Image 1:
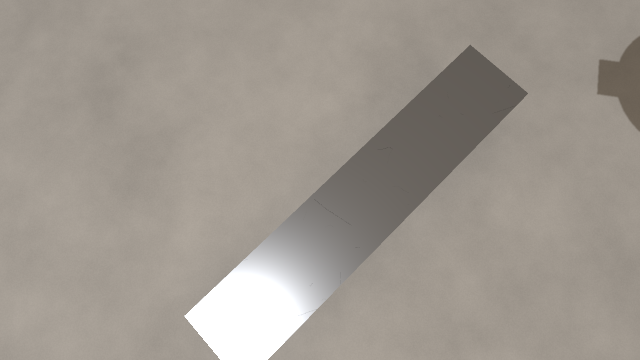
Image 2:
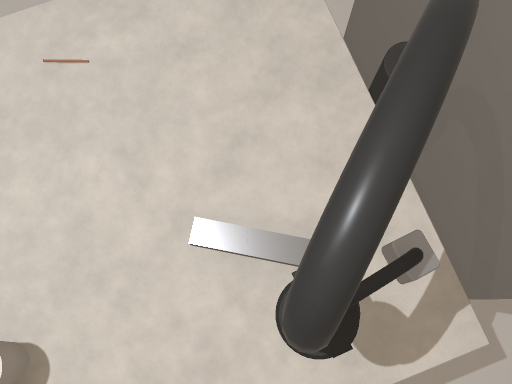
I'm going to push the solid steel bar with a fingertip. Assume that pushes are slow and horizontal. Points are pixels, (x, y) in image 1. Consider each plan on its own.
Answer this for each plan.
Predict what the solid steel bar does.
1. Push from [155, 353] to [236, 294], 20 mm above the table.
It slides along with almost no turn.
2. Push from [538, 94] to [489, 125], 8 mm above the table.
It slides along with almost no turn.
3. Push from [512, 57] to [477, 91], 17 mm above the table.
It slides along with almost no turn.
